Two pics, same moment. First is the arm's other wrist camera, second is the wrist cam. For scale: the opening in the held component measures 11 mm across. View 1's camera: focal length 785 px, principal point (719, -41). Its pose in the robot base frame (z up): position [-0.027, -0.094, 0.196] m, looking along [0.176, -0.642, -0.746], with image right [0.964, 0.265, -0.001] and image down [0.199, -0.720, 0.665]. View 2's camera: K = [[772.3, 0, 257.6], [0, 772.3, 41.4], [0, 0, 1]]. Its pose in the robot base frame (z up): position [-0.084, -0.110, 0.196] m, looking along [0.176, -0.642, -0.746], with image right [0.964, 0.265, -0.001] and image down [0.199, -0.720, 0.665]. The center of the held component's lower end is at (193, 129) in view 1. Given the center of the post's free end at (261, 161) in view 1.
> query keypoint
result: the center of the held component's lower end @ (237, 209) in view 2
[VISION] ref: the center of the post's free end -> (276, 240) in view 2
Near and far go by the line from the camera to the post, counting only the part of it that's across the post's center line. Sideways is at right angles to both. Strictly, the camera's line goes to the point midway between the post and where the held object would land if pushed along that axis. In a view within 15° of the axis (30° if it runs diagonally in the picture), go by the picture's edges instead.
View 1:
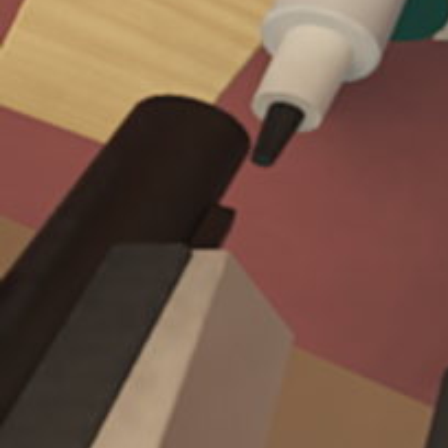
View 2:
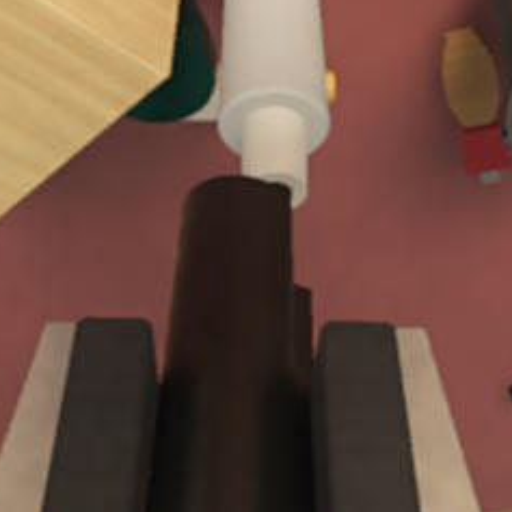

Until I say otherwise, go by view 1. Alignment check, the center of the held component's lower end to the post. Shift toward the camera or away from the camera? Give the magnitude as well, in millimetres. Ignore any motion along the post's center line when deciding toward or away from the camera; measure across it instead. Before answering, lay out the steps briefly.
View 1: leading end at (193, 129), post at (261, 161)
View 2: leading end at (237, 209), post at (276, 240)
Let g be the gap along the axis, d the offset away from view 1's camera, and s the offset to the right in view 1
s ≈ -8.3 mm
In view 1 it looks -1.1 mm out along the axis: 0.87 g + 0.48 d + 0.02 s = -1.1
In view 2 it looks -4.5 mm across the axis (right is positive): -0.62 d + 0.79 s = -4.5
Solving: g = 0.8 mm, d = -3.3 mm
Answer: Away, 3.3 mm
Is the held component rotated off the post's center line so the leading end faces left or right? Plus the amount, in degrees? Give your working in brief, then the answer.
Leading end at (193, 129)
30 mm back along its center line: (8, 404)
If it were straight, that would be at (24, 409)
The difference has a component of 16.6 px left
At about 13.4 px/mm, that's 16.6 / 13.4 = 1.2 mm
Its back end leans asin(1.2 / 30) = 2° that way, so its leading end points right
Answer: Right, 2 degrees
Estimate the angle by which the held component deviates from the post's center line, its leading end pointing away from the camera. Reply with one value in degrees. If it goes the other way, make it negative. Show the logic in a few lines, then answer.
If it were straight, the held component would be seen about 61° from end-on
It's seen about 60° from end-on
Its back end leans 61 - 60 = 1° toward the camera, so its leading end points away from the camera
Answer: 1
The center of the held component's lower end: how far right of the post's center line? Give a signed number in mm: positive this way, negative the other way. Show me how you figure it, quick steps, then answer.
Leading end at (193, 129), post at (261, 161)
Gap along the axis ≈ 0.7 mm
Pushed straight on, it lands at (196, 124)
Its miss has a component of 76.0 px left
Scale that way ≈ 9.17 px/mm
Offset = 76.0 / 9.17 = 8.3 mm
Answer: -8.3
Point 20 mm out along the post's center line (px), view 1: (178, 324)
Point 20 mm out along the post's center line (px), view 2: (279, 401)
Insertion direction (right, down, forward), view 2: [0.00, -0.67, 0.75]
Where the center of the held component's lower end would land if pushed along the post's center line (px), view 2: (237, 204)
